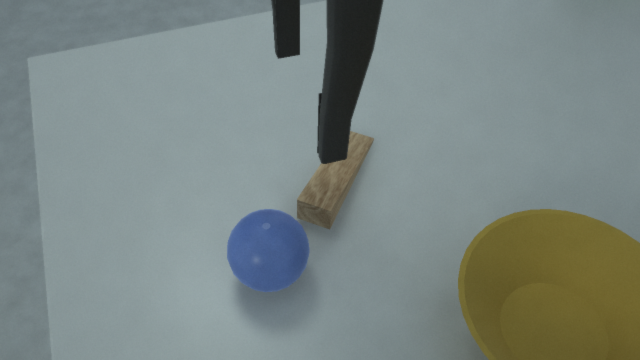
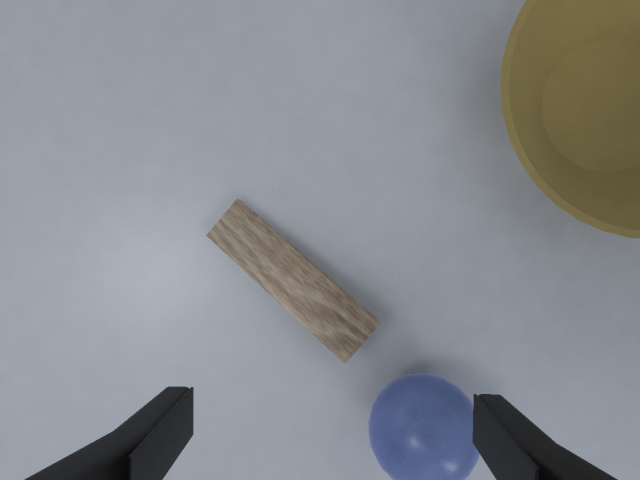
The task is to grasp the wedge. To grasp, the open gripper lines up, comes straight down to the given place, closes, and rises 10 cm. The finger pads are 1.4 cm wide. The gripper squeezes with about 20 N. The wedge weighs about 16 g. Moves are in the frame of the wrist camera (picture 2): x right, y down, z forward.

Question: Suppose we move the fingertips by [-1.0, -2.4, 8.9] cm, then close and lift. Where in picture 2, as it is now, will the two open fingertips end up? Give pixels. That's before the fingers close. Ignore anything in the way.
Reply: [222, 294] and [390, 297]

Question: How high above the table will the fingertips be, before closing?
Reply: 1.3 cm

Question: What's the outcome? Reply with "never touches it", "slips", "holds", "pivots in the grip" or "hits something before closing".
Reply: slips

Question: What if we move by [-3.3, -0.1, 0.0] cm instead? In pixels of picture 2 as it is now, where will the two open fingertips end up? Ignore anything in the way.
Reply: [80, 408] and [357, 415]

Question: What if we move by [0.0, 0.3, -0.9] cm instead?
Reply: [184, 433] and [483, 441]
